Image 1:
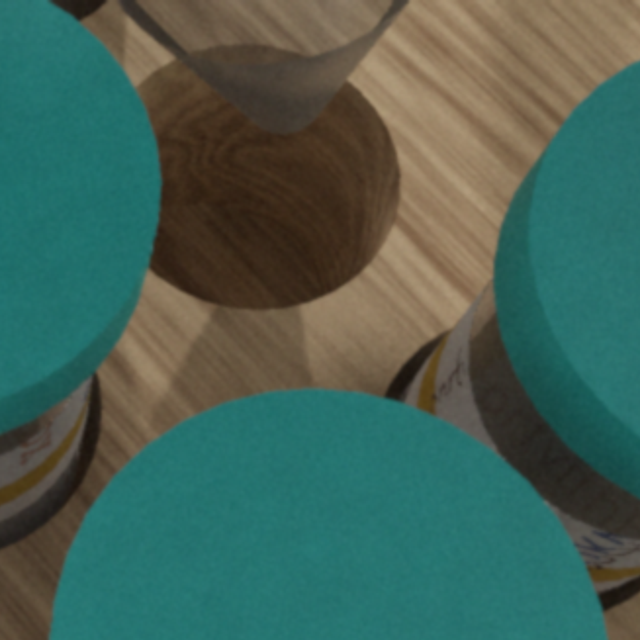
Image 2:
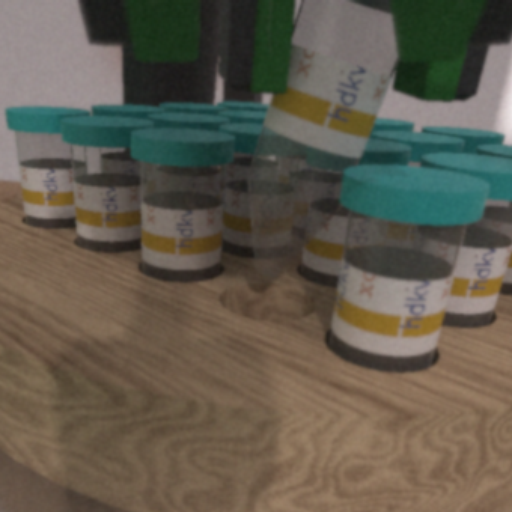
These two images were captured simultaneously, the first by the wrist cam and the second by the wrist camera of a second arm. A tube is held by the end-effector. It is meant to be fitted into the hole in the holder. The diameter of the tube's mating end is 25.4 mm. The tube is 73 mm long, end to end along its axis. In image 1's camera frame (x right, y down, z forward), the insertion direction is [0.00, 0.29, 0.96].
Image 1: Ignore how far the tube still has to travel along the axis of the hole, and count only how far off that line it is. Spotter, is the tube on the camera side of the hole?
No
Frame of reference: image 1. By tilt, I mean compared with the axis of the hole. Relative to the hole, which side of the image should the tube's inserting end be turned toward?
Left
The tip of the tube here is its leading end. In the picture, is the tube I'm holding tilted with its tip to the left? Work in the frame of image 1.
No
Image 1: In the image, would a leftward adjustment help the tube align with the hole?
Yes
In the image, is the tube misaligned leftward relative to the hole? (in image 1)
No
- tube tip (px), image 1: (285, 103)
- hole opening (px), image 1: (251, 172)
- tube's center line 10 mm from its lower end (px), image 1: (279, 31)
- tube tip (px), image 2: (266, 271)
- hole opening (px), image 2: (267, 301)
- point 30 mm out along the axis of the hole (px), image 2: (277, 196)
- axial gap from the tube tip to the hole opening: 10 mm
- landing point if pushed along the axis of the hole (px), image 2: (263, 303)
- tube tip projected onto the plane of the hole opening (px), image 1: (265, 158)
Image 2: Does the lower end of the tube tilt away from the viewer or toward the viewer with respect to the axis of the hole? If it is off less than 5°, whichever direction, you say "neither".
neither
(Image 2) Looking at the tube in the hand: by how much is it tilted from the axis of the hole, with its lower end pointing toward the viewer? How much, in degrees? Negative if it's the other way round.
-0.6
